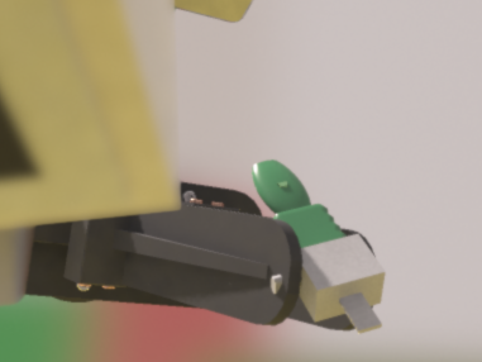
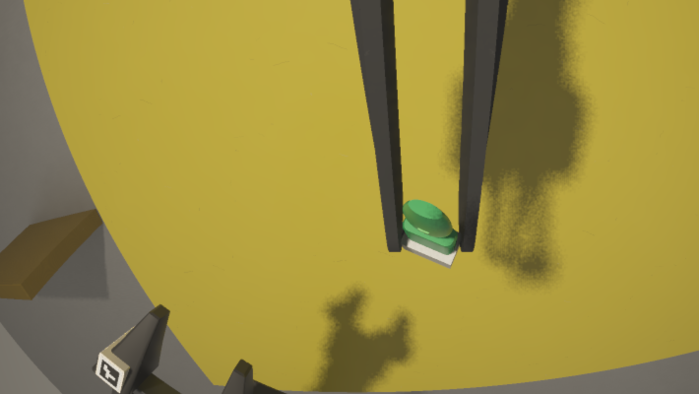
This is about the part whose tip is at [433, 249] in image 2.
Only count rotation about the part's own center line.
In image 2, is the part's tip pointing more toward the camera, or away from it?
Away
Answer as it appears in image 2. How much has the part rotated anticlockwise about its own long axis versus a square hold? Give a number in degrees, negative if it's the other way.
-23.7
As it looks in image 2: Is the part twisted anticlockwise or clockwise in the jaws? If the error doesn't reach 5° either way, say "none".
Clockwise
